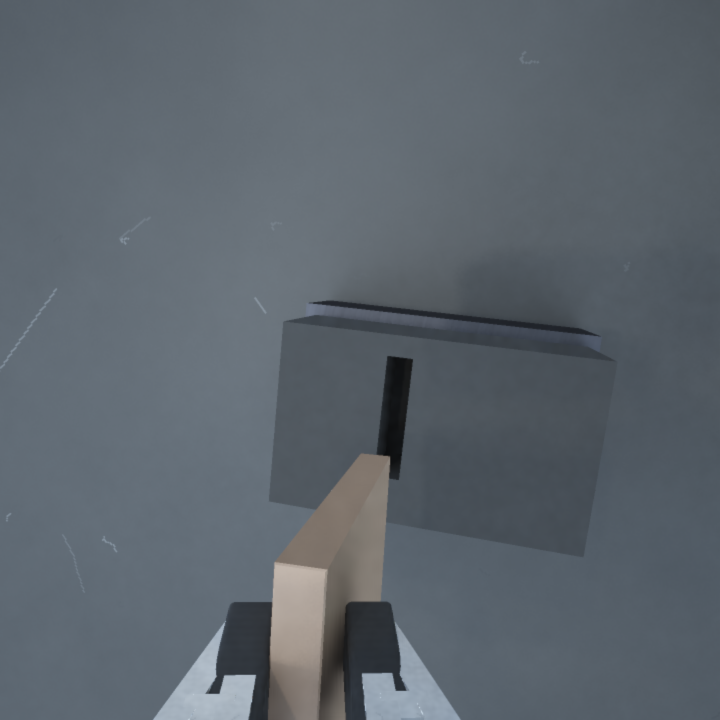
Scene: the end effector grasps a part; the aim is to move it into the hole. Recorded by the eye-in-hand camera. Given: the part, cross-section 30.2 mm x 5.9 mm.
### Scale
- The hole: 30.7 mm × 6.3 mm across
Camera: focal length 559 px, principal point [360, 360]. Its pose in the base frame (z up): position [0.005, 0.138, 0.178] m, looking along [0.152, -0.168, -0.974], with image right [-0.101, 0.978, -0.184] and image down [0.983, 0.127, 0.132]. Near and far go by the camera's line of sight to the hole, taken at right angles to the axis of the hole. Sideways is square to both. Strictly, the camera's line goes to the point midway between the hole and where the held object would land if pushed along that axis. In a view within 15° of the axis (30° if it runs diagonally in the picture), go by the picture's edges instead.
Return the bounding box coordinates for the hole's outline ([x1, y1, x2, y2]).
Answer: [374, 355, 413, 480]
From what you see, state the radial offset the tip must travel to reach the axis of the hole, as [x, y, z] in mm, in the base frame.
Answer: [-15.9, -0.8, 0.0]
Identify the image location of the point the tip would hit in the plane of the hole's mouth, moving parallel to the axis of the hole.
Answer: [389, 480]
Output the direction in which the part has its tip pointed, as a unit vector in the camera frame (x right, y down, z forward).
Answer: [0.18, -0.06, 0.98]
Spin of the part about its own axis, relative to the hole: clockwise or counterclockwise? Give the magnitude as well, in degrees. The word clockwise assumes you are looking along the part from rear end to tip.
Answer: Counterclockwise, 3°
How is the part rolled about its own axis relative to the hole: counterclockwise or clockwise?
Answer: Counterclockwise
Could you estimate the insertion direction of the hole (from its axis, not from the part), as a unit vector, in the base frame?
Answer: [0.00, 0.00, -1.00]
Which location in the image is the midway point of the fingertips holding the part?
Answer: [310, 634]
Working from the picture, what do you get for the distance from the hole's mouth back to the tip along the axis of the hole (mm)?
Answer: 28.0 mm
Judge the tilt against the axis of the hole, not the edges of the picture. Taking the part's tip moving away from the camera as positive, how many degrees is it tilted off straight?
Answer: 4°
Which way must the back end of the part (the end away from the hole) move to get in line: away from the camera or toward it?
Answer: Away from the camera
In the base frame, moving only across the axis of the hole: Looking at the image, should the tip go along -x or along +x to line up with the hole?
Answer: -x
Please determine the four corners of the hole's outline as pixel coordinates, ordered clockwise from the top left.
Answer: [387, 355], [413, 359], [398, 480], [374, 476]
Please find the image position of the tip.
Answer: [370, 528]
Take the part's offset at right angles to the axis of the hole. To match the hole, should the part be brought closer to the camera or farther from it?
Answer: Closer
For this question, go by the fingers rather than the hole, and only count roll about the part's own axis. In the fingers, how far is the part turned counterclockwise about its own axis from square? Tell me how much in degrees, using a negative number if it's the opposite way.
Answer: -2
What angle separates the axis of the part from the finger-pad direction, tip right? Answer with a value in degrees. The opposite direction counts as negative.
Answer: 15
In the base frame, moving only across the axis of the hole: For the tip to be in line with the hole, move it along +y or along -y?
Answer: -y
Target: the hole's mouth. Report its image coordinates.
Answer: [393, 418]
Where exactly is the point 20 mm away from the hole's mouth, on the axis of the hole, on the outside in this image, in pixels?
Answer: [381, 441]
